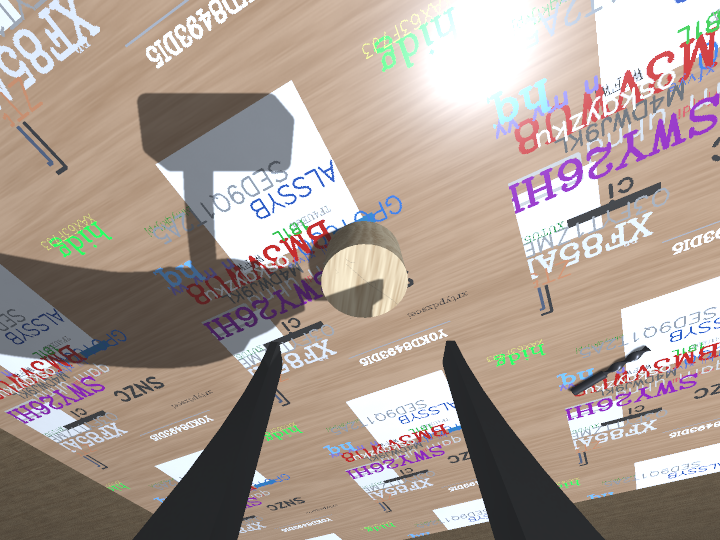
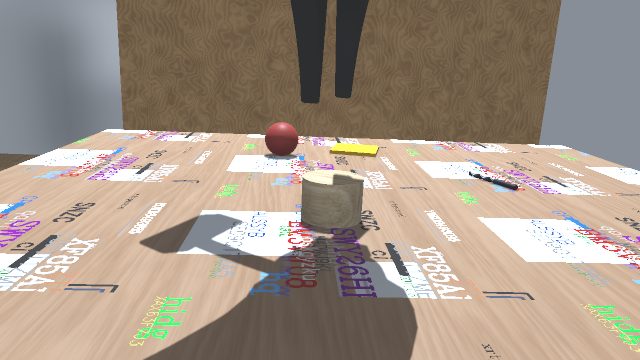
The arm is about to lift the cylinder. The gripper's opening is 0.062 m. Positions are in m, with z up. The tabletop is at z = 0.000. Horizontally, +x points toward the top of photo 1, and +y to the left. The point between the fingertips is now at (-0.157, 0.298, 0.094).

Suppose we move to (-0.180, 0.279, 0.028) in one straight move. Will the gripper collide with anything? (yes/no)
yes
